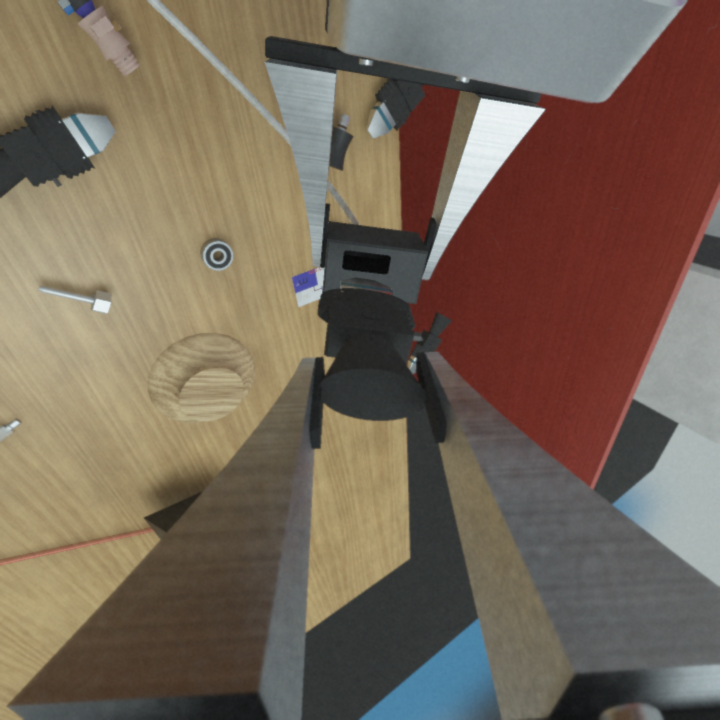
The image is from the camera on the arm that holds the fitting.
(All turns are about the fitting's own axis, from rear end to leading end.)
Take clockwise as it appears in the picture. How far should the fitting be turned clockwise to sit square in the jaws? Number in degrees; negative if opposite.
-10.8
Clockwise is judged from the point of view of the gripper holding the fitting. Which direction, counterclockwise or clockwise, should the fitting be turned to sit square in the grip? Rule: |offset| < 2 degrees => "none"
Counterclockwise
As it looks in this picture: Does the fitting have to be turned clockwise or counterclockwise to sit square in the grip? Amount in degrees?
10.8 degrees counterclockwise
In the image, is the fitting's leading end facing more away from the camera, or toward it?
Away
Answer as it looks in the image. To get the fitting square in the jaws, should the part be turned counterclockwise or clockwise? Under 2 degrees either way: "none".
Counterclockwise
